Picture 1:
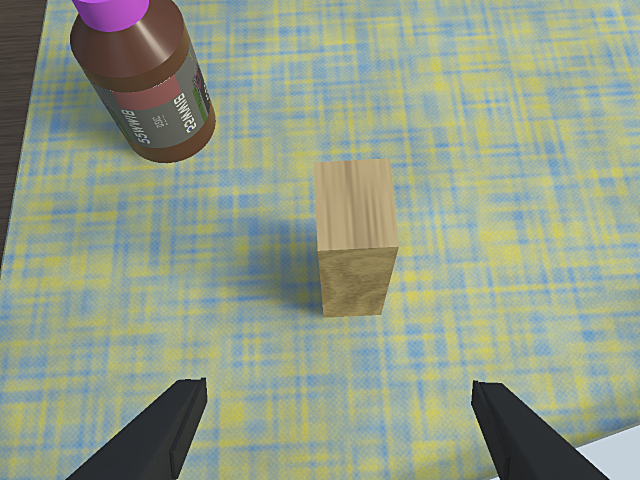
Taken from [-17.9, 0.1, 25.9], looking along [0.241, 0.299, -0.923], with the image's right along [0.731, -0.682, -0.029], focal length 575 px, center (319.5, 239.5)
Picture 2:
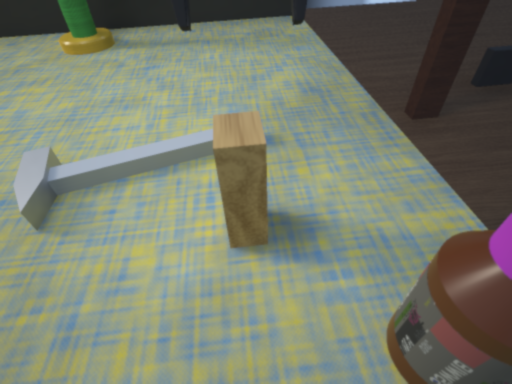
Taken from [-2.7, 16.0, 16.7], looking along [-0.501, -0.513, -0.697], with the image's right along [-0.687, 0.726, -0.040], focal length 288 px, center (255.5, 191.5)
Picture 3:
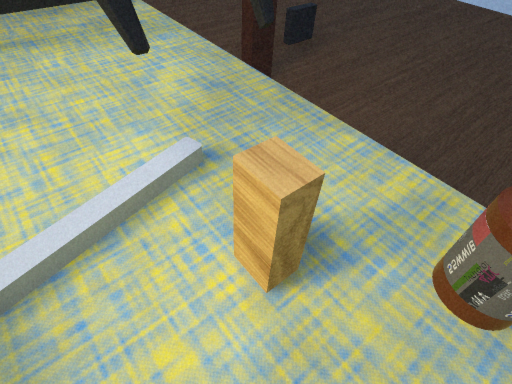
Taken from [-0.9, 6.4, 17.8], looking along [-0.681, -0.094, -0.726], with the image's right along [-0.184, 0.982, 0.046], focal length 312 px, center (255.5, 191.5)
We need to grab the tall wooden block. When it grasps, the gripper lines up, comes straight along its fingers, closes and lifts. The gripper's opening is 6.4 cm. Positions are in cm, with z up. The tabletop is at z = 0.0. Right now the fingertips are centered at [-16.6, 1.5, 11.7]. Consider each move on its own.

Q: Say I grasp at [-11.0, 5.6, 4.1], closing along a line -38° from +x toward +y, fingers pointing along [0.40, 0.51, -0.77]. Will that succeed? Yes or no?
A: Yes

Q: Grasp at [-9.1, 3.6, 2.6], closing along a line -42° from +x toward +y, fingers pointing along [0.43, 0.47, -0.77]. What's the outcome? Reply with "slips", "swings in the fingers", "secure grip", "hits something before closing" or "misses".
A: hits something before closing

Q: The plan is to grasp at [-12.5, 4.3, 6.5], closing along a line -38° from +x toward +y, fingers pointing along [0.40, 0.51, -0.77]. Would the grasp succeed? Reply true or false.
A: false

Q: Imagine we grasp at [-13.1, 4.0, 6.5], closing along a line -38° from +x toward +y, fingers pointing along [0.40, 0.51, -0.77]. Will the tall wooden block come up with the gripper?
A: No.

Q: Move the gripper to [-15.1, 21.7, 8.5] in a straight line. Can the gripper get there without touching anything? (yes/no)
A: no

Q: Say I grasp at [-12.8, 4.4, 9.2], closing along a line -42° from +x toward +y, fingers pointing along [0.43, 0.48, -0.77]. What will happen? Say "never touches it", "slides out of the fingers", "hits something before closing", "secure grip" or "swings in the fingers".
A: never touches it

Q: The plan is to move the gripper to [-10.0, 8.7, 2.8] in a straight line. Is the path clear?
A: Yes

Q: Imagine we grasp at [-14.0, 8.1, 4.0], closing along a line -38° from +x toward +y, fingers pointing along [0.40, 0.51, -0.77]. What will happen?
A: A finger hits the tall wooden block on the way in.
